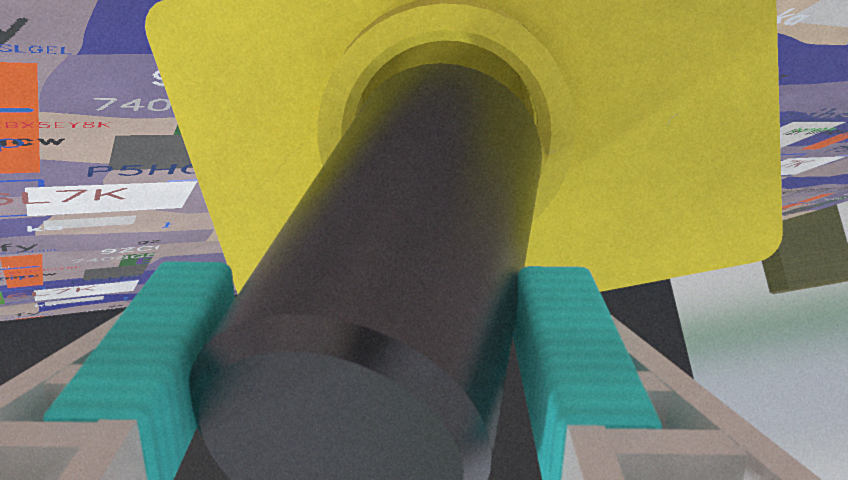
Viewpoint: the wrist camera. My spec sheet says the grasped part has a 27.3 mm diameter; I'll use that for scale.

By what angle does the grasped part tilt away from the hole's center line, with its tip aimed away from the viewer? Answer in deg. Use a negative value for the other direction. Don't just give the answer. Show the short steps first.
Tip at [448, 147]
50 mm back along its center line: [348, 401]
If it were straight, that would be at [466, 313]
The difference has a component of 89.8 px away from the viewer
At about 9.87 px/mm, that's 89.8 / 9.87 = 9.1 mm
Its rear end leans asin(9.1 / 50) = 10° that way, so its tip points toward the viewer
So: -10

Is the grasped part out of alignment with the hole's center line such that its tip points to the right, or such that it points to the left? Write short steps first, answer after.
Tip at [448, 147]
50 mm back along its center line: [348, 401]
If it were straight, that would be at [466, 313]
The difference has a component of 130.6 px to the left
At about 11.44 px/mm, that's 130.6 / 11.44 = 11.4 mm
Its rear end leans asin(11.4 / 50) = 13° that way, so its tip points to the right
So: right

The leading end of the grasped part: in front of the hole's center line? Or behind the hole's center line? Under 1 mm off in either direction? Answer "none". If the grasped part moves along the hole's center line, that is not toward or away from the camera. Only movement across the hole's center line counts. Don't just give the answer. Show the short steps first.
Tip at [448, 147], hole at [446, 138]
Gap along the axis ≈ 4.5 mm
Pushed straight in, it lands at [447, 139]
Its miss has a component of 1.7 px away from the viewer
Scale that way ≈ 6.43 px/mm
Offset = 1.7 / 6.43 = 0.3 mm
So: none

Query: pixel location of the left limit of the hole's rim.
[353, 148]

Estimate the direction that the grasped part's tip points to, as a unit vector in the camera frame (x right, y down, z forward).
[0.21, -0.56, 0.80]
